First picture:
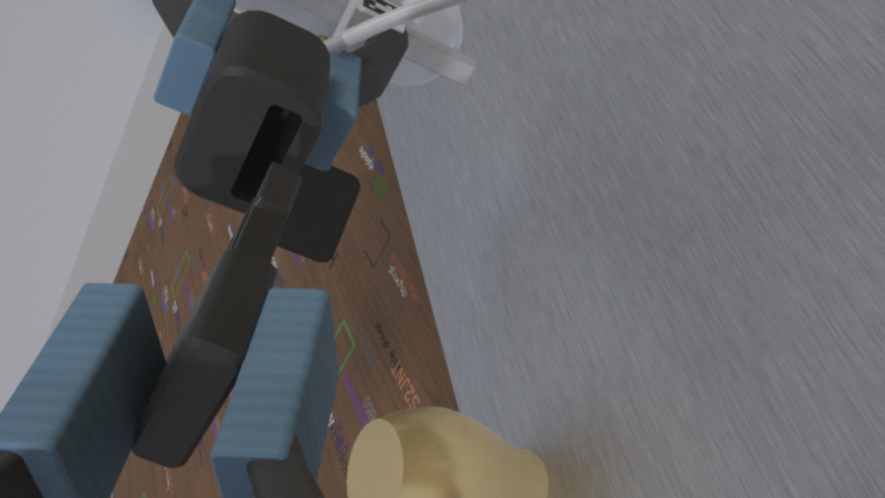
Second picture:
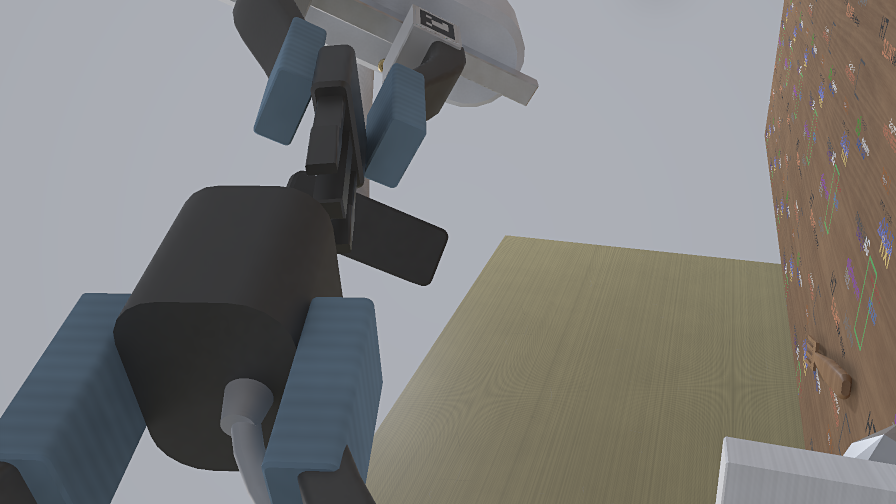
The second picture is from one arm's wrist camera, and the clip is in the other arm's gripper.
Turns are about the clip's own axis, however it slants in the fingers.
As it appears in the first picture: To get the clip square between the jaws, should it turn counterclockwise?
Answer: Yes
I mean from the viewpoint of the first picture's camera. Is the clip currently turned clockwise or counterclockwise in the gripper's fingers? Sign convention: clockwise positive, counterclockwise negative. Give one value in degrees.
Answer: 31
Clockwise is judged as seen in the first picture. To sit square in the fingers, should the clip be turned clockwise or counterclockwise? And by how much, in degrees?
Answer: 31° counterclockwise
